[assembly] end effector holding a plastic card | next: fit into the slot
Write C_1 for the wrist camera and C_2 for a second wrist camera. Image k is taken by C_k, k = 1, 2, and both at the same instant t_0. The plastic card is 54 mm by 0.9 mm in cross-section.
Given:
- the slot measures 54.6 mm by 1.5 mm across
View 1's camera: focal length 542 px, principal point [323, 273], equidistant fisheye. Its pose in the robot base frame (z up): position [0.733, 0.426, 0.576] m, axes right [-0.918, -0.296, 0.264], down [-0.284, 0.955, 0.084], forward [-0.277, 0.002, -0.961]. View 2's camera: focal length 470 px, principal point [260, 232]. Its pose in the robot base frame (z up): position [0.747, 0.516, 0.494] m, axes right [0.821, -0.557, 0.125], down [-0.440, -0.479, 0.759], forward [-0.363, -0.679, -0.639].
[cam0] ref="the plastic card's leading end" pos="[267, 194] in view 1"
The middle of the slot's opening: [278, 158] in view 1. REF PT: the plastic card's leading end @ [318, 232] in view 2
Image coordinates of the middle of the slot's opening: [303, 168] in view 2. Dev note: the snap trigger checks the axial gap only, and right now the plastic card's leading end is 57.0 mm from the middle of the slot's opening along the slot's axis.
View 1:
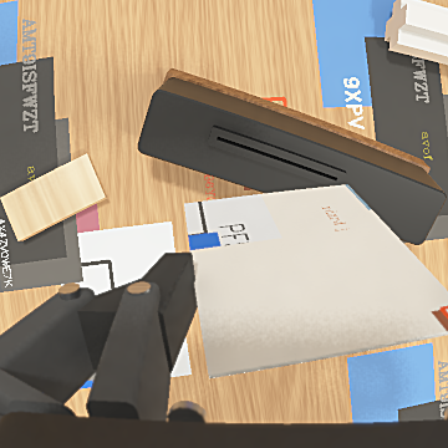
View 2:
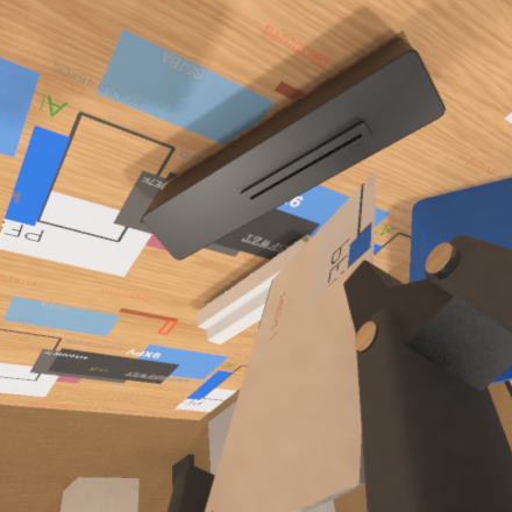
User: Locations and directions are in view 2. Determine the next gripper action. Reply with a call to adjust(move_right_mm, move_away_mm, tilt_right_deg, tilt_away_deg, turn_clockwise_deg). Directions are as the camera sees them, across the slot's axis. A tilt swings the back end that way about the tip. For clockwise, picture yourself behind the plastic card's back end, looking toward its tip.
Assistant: adjust(-7.4, 1.5, 5, -8, 23)
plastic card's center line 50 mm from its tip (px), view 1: [305, 264]
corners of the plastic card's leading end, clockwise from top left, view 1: [188, 202], [343, 184], [343, 187], [188, 205]
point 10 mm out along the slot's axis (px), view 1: [278, 165]
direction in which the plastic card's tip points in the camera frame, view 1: [-0.27, -0.47, 0.84]
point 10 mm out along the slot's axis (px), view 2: [302, 177]
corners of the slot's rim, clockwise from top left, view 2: [250, 196], [358, 134], [360, 137], [252, 199]
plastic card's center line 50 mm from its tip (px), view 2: [293, 360]
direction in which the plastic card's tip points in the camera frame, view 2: [0.21, -0.59, 0.78]
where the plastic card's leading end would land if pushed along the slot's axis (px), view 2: [321, 166]
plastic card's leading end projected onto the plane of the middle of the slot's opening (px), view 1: [265, 146]
